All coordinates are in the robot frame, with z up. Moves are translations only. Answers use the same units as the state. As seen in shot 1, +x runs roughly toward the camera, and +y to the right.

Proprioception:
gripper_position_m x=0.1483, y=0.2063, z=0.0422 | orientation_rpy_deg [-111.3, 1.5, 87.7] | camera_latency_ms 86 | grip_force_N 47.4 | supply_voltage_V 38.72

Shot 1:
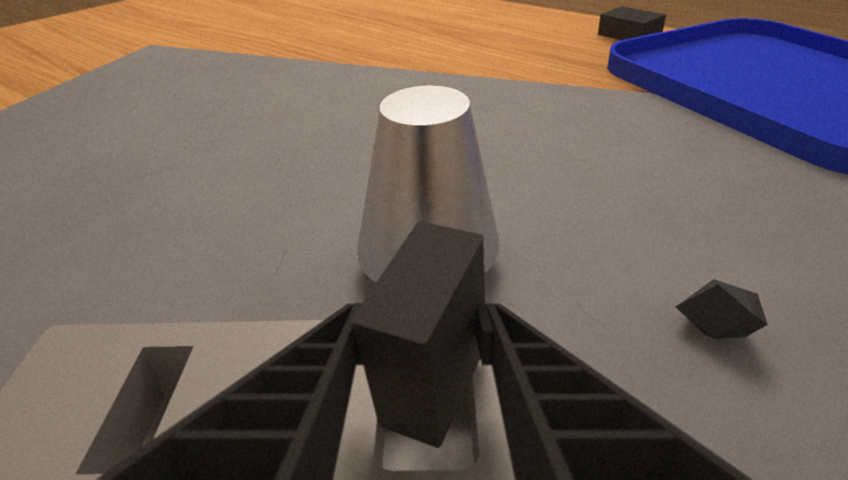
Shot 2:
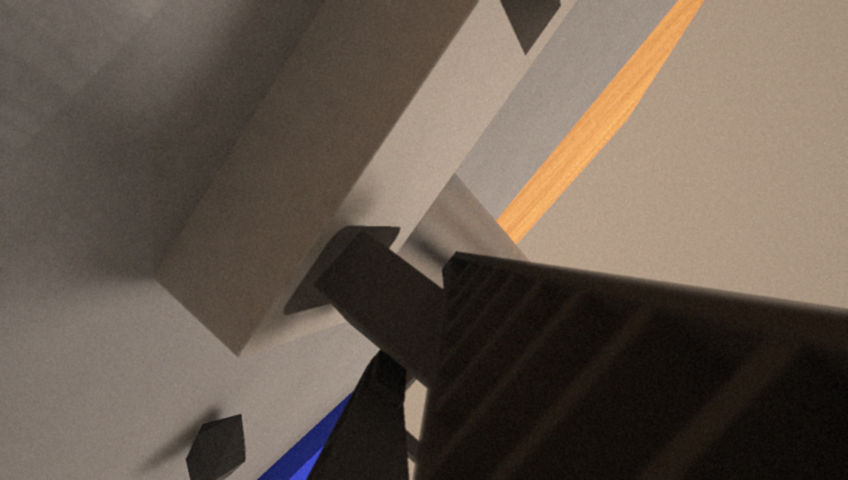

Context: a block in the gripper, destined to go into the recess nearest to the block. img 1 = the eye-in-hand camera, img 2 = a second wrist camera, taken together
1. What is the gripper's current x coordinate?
0.1483 m

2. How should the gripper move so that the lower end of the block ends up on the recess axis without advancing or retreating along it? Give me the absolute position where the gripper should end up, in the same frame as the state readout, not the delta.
x=0.1507, y=0.2041, z=0.0422

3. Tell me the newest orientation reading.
[-111.3, 1.5, 87.7]
